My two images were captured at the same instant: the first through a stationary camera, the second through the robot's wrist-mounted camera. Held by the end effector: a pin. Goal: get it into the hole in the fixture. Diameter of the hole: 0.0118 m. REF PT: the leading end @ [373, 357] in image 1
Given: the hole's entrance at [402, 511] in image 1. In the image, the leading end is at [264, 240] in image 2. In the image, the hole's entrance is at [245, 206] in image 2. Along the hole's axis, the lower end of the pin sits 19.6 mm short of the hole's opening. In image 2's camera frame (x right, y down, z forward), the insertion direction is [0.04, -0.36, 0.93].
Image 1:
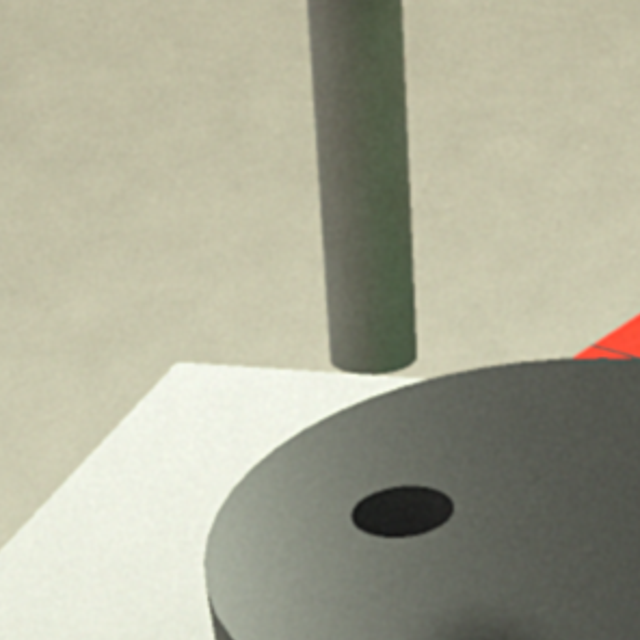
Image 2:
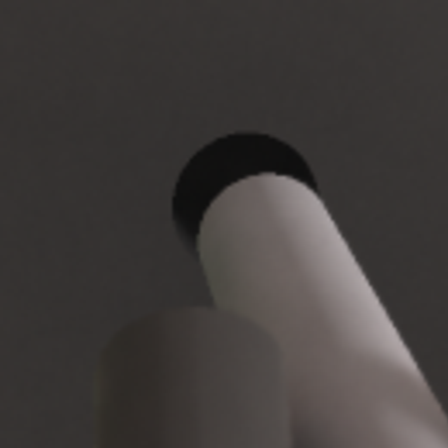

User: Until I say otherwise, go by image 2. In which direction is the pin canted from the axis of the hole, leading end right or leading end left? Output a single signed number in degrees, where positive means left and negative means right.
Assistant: 3

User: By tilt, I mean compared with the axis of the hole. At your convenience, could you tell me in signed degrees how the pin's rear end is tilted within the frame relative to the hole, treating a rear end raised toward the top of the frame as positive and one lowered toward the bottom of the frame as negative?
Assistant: -3°

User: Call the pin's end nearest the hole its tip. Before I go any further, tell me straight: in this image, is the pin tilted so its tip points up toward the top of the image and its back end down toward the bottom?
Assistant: Yes

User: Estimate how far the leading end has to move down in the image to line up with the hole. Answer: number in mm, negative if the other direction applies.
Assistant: 1

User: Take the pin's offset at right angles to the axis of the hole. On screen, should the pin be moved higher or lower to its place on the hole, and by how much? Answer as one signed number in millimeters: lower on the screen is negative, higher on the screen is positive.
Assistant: -1 mm
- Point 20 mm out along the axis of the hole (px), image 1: [386, 352]
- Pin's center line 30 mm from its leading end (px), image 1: [359, 85]
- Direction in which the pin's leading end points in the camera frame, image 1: [-0.01, 0.90, 0.43]
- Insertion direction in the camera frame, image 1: [0.04, 0.88, 0.48]
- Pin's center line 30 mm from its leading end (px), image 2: [324, 374]
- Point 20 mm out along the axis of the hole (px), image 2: [264, 260]
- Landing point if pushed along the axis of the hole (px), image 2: [246, 189]
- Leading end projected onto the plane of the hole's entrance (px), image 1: [390, 512]
